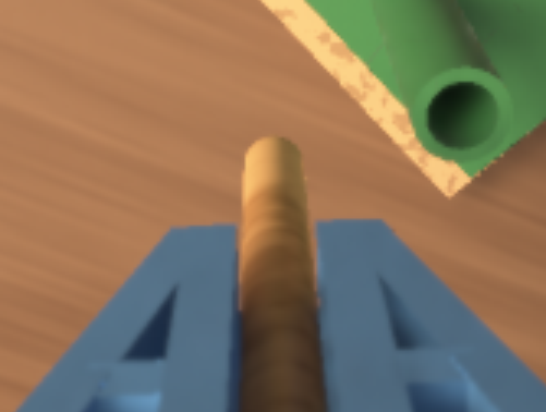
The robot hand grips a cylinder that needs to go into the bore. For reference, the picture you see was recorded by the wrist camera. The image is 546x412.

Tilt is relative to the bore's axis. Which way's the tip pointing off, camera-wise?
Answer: Away from the camera.

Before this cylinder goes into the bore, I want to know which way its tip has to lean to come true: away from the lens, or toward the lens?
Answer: Toward the lens

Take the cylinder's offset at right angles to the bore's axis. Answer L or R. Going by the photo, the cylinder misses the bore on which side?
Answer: L

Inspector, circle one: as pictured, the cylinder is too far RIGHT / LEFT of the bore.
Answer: Left

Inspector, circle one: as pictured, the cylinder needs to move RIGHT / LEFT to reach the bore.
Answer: Right
